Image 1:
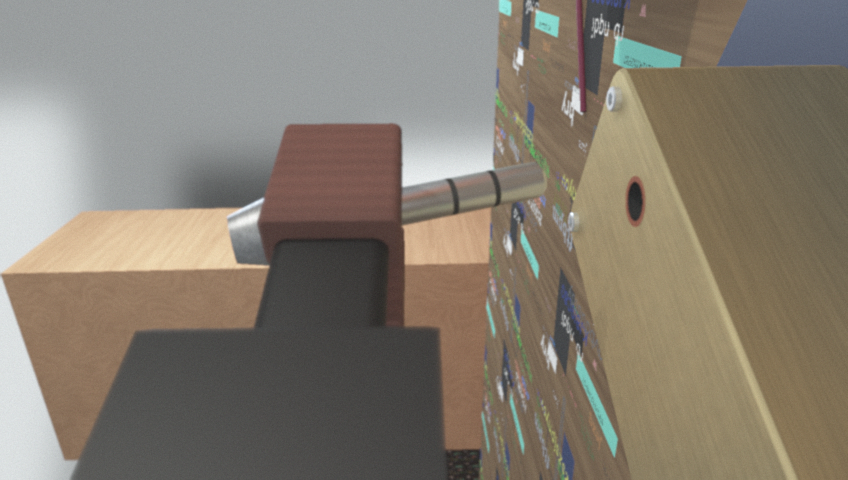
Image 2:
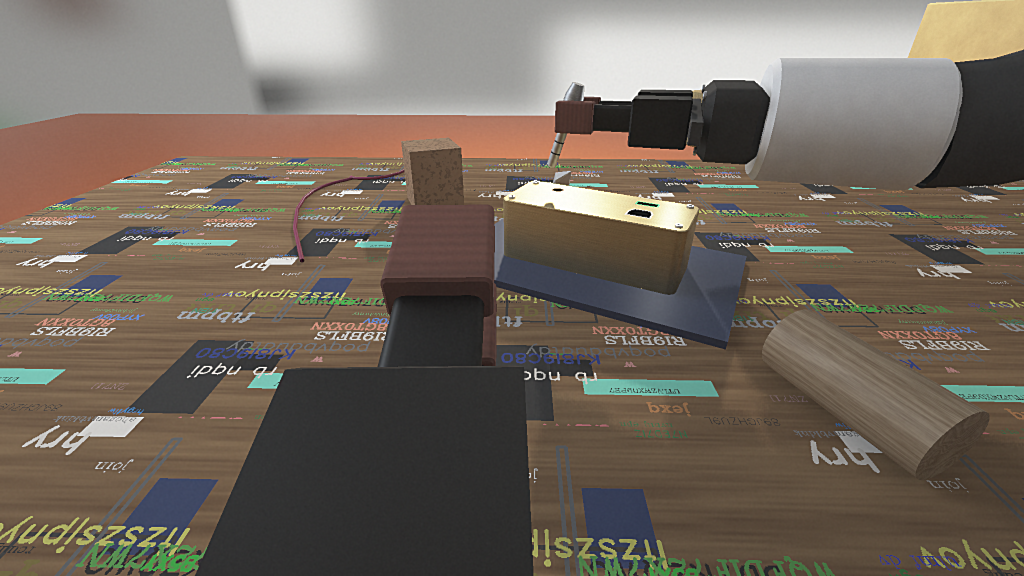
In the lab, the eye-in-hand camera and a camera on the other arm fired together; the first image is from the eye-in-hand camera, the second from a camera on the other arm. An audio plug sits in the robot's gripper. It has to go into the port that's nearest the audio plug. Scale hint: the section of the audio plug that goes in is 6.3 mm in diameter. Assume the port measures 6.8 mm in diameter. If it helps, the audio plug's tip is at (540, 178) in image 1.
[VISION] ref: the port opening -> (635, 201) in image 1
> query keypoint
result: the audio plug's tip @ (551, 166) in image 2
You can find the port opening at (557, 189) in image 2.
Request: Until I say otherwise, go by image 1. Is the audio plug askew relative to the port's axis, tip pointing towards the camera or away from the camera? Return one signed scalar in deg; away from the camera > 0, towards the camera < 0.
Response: 13
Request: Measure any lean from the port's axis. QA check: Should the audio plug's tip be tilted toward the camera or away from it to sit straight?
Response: The tip should be tilted 13° toward the camera.
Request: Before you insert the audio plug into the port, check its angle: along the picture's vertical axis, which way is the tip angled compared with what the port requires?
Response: Up
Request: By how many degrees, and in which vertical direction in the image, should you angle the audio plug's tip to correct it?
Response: 10° down
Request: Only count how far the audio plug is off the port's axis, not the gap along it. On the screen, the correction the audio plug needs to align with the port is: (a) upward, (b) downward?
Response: (b) downward
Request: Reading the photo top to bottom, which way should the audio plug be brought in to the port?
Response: Toward the bottom
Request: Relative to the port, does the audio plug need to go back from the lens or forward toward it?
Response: Forward toward the lens, 4 mm.
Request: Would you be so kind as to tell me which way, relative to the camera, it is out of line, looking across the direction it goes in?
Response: Away from the camera
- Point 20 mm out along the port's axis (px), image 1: (518, 203)
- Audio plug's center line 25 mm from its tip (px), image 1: (404, 205)
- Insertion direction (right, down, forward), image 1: [1.00, -0.02, 0.02]
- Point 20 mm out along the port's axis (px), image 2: (559, 160)
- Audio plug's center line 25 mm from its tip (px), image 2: (563, 129)
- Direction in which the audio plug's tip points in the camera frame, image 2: [-0.26, 0.80, 0.55]
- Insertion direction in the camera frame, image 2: [0.00, 0.87, 0.49]
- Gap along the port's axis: 15 mm
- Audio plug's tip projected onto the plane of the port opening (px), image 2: (550, 188)
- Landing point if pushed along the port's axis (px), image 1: (626, 177)
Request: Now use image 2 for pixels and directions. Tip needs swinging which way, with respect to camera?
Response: Toward the camera.
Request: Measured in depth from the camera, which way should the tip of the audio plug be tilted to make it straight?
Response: Toward the camera
